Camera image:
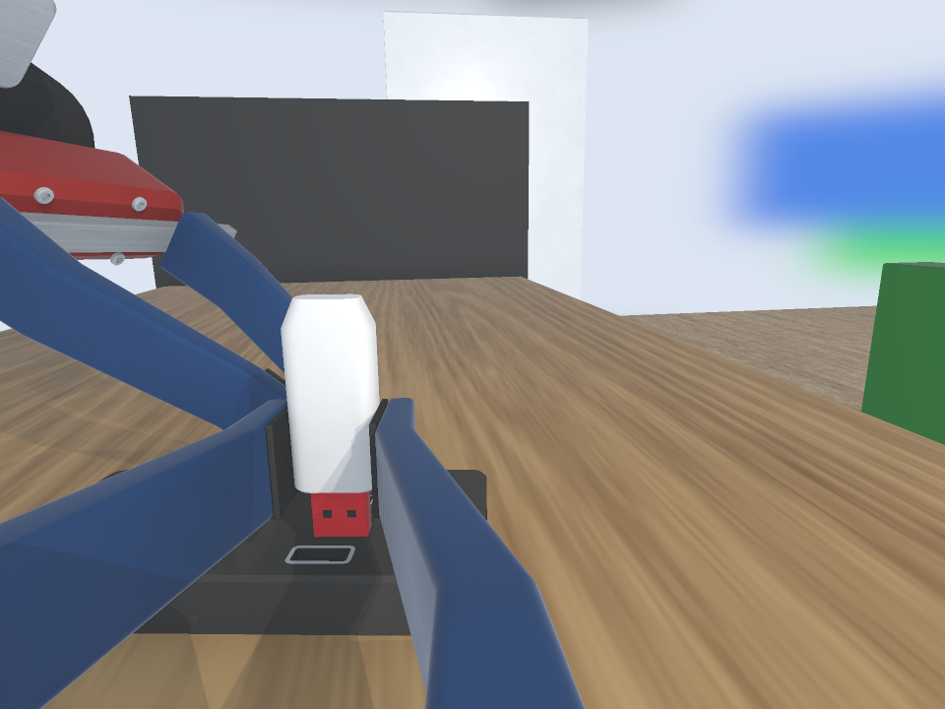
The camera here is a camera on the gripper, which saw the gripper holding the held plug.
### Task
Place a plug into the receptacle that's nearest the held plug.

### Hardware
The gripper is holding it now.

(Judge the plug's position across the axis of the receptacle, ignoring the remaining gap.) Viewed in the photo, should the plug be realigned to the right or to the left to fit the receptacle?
Left

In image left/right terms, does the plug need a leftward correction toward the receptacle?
Yes

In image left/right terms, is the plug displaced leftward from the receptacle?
No
